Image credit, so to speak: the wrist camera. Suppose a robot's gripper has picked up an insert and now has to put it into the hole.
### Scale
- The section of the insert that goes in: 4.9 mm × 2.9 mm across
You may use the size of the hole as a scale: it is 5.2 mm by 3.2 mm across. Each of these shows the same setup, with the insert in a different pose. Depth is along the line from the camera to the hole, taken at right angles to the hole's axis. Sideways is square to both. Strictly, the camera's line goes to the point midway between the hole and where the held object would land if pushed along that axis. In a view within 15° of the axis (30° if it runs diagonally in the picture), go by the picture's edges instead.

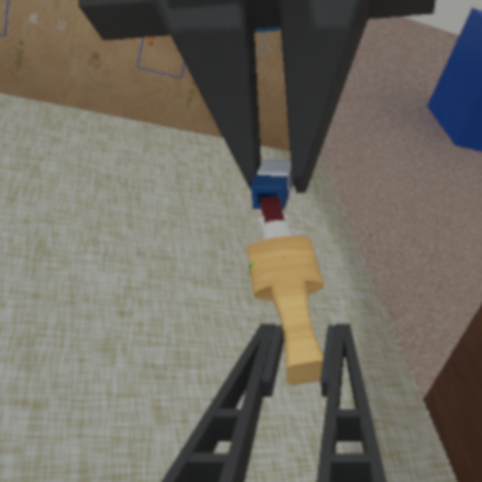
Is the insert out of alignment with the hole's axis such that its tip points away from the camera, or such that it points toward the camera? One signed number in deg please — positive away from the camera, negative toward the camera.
-3
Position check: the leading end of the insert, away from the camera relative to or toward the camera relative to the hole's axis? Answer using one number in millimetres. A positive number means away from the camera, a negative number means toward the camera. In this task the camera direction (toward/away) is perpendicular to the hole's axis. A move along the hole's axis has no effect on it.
-1.4
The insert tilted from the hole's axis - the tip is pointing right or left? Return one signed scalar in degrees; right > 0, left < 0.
-17
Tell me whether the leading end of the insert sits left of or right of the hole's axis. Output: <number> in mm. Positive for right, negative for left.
+0.9
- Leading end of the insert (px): (270, 202)
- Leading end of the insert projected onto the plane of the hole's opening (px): (272, 195)
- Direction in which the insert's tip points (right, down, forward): [-0.25, -0.56, 0.79]
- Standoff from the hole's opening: 4.7 mm

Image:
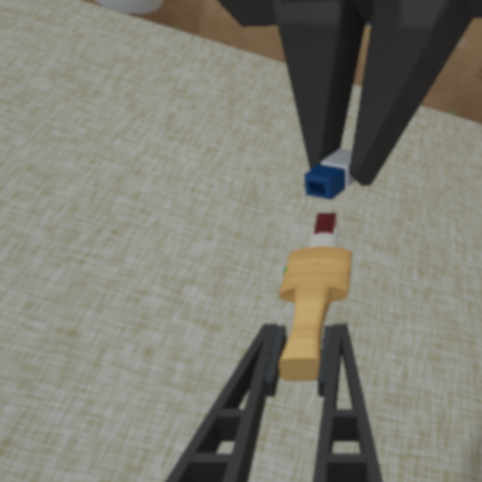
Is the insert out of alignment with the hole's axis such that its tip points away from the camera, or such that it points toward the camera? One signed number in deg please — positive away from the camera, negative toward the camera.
+17
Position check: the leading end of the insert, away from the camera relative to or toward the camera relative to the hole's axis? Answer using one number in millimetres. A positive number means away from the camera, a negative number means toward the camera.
-6.1
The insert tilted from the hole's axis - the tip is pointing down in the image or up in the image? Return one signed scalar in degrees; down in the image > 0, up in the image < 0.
-16
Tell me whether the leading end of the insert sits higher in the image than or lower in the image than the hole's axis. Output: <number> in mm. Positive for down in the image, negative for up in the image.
+7.9
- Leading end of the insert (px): (327, 217)
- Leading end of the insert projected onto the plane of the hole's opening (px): (349, 199)
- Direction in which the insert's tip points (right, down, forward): [0.00, -0.49, 0.87]
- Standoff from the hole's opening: 12.4 mm

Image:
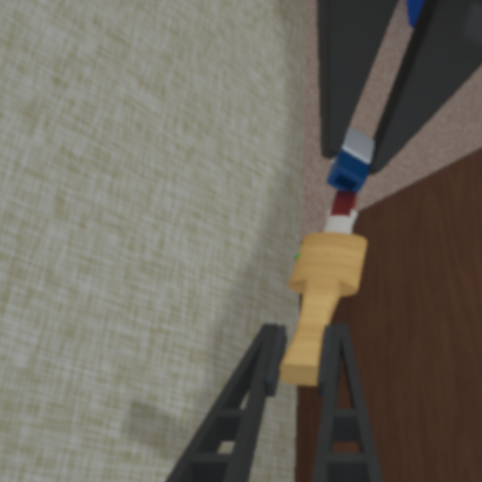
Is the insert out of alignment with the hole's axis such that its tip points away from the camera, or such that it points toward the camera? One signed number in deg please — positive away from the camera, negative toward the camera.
0
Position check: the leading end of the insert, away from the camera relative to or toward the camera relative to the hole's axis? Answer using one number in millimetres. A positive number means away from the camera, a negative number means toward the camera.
+0.6
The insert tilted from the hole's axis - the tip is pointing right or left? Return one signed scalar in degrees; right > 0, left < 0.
0
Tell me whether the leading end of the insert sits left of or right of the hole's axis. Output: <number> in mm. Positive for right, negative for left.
+1.0
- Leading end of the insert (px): (346, 195)
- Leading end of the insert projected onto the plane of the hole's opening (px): (348, 185)
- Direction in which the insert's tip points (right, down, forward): [0.09, -0.59, 0.80]
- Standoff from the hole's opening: 4.4 mm

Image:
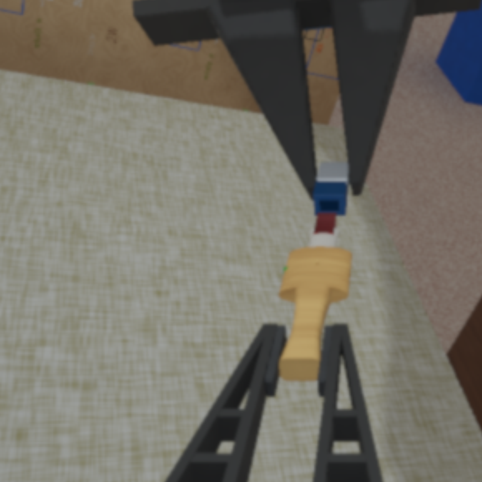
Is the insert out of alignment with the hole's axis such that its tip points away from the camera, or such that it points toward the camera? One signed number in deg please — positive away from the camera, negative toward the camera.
0
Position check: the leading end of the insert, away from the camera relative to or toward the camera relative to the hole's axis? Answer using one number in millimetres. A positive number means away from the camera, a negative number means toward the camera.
0.0
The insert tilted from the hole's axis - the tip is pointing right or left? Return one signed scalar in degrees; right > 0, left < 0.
0
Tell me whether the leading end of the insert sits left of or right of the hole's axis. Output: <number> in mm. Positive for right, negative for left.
0.0
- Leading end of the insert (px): (327, 217)
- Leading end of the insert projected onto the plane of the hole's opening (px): (329, 205)
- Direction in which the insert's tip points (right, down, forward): [0.00, -0.49, 0.87]
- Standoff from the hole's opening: 7.0 mm

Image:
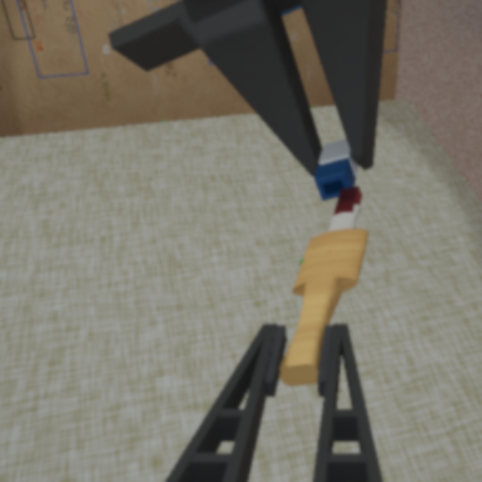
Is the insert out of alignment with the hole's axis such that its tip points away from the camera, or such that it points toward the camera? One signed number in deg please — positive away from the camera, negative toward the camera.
-7
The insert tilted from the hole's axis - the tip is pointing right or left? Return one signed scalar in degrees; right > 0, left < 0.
+3
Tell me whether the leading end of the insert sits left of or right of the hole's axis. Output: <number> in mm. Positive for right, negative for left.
+4.7
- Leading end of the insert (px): (351, 191)
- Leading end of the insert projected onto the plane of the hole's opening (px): (352, 188)
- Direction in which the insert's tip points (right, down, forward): [0.11, -0.61, 0.78]
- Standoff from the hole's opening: 1.7 mm

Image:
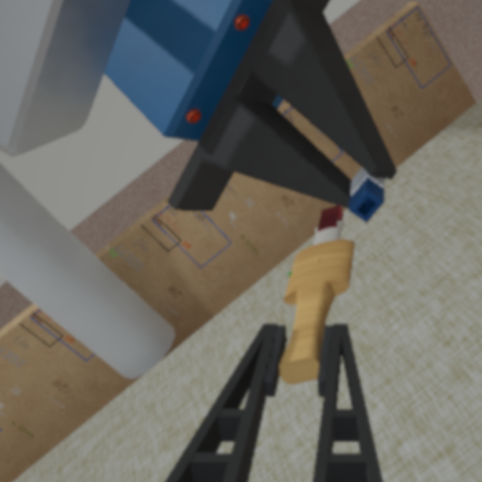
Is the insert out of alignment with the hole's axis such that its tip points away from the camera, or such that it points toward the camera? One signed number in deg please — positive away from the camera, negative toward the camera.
-2
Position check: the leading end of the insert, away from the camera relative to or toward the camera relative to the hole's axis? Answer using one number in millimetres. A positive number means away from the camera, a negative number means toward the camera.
-5.3
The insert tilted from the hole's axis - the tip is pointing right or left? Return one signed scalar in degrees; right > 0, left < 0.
+1
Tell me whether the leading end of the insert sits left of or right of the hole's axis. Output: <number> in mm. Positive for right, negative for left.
-8.8
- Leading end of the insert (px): (333, 211)
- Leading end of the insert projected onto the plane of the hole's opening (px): (337, 186)
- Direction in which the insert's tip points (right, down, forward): [0.03, -0.52, 0.86]
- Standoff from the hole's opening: 15.8 mm

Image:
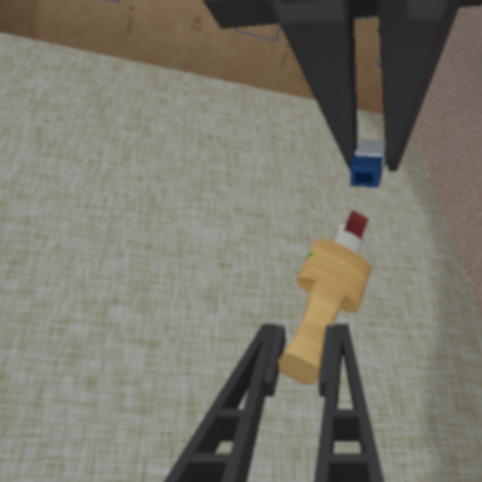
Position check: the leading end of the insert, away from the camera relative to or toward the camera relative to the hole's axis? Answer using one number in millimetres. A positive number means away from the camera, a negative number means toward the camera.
-1.2
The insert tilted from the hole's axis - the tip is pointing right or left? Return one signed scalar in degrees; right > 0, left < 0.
+1
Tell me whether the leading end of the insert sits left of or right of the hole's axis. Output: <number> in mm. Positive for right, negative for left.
+2.3
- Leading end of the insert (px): (358, 217)
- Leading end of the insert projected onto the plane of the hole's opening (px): (372, 177)
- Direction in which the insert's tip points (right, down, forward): [0.14, -0.48, 0.86]
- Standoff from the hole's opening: 26.1 mm

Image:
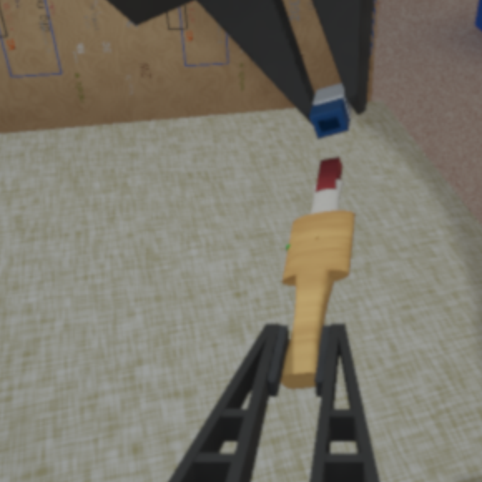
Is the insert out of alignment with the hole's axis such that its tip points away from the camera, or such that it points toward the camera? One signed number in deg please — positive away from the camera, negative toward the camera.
-18
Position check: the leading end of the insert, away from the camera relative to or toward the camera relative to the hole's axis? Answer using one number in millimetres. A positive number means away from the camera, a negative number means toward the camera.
+4.6
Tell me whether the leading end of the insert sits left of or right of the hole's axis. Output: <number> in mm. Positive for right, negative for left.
+2.4
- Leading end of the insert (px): (331, 162)
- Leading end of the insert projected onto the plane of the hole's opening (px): (335, 142)
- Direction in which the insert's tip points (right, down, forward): [0.04, -0.74, 0.67]
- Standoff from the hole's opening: 12.6 mm
